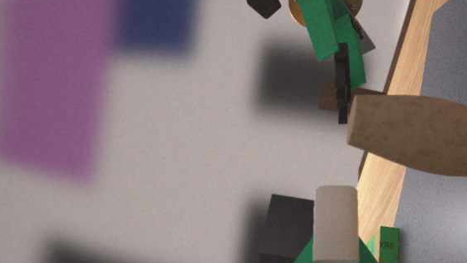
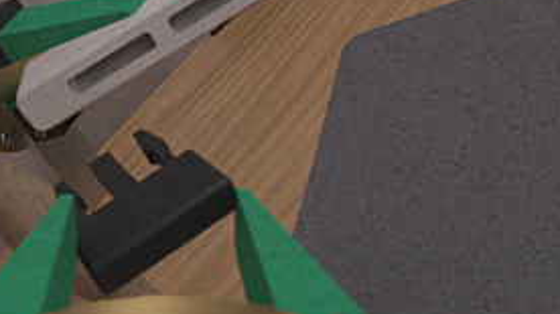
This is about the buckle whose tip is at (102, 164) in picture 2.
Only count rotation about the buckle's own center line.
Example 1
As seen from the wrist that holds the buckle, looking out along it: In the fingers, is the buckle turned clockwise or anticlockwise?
anticlockwise

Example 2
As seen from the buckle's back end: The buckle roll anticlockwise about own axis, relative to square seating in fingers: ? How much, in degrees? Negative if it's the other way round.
27
